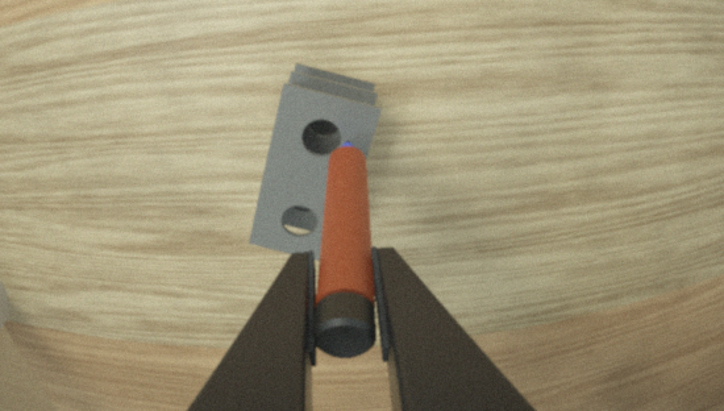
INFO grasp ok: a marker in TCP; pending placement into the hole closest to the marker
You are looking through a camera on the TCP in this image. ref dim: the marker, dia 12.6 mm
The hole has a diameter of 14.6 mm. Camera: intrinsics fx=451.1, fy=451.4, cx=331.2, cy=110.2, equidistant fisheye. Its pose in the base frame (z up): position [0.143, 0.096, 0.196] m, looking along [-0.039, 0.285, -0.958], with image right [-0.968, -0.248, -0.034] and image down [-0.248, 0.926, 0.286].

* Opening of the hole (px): (321, 138)
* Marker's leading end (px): (347, 142)
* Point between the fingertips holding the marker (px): (342, 257)
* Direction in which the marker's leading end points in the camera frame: [0.04, -0.37, 0.93]
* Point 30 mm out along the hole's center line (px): (315, 172)
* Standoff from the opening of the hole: 0.2 mm
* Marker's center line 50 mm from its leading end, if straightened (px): (347, 208)
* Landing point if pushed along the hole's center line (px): (347, 141)

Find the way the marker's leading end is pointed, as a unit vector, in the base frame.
[0.02, -0.08, -1.00]

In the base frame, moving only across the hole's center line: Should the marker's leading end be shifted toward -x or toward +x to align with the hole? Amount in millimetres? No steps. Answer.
+x, 9.7 mm

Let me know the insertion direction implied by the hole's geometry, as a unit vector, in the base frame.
[0.00, 0.00, -1.00]

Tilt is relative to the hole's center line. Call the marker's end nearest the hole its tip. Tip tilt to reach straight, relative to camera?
5° away from the camera.
